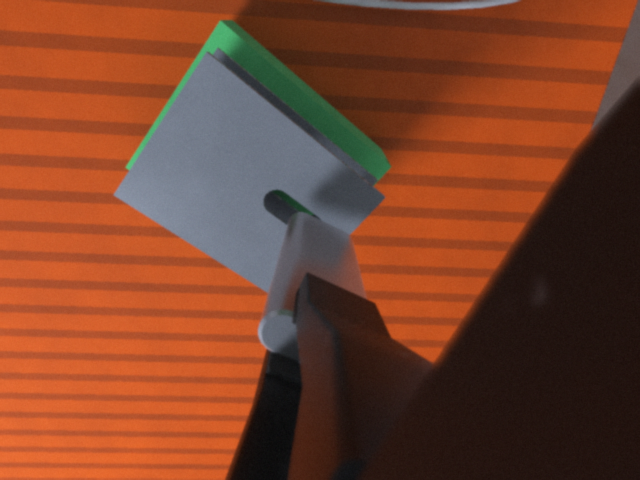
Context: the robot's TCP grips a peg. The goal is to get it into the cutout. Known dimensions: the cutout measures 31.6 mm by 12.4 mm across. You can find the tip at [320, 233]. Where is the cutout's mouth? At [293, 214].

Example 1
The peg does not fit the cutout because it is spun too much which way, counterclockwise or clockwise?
counterclockwise

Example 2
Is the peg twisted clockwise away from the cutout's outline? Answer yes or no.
No

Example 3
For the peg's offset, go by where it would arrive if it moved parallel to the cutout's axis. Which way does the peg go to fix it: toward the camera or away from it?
Toward the camera, 4.5 mm.

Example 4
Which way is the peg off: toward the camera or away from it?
Away from the camera, 4.5 mm.

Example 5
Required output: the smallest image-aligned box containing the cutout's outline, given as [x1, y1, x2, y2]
[263, 189, 322, 237]

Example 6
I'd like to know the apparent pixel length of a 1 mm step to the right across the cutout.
2.2

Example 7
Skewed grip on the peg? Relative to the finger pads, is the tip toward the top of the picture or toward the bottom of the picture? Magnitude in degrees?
0 degrees

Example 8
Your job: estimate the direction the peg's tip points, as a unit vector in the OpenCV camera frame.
[0.00, -0.30, 0.95]

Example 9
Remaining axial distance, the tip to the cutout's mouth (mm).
10.7 mm

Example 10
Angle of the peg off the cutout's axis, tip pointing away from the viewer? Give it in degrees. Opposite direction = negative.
+10

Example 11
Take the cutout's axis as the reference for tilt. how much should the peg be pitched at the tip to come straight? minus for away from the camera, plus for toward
+10°

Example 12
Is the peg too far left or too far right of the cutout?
right

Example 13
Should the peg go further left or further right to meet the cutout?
left

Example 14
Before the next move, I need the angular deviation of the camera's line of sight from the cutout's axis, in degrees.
25 degrees

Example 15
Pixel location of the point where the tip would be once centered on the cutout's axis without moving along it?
[293, 224]

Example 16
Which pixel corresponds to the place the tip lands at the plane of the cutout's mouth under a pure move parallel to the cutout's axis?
[319, 223]
